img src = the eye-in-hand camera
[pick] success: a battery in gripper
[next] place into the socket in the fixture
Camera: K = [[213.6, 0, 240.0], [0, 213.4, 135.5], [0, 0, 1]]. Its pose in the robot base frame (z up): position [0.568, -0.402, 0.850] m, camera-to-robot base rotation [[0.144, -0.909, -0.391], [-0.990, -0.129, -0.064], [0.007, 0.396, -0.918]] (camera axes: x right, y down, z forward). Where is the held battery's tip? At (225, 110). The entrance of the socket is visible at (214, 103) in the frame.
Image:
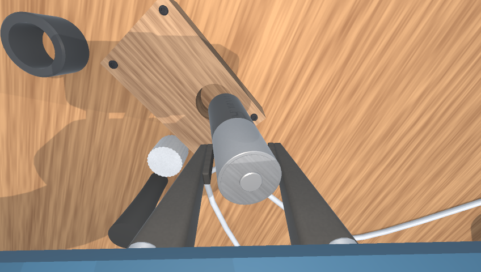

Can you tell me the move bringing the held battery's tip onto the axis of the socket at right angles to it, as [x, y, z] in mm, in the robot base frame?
[2.3, 7.3, 0.0]

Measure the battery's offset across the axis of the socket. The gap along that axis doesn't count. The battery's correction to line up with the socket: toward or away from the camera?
Toward

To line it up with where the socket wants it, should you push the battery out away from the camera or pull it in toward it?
Pull in

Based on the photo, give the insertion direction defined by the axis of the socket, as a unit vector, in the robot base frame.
[0.00, 0.00, -1.00]

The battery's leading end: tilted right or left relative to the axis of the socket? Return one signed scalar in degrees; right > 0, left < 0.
-10

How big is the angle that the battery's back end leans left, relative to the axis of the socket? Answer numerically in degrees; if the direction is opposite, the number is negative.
-10

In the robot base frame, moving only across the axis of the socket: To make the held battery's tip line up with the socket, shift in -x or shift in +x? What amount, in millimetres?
+x, 2.3 mm

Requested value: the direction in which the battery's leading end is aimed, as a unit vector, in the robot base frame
[0.02, 0.17, -0.98]

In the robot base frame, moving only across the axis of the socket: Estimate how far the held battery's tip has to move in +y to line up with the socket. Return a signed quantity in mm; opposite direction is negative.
7.3

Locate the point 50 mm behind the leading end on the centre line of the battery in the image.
(239, 149)

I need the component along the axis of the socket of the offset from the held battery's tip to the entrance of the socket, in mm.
4.1 mm

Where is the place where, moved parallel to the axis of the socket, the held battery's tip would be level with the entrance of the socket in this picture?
(225, 108)
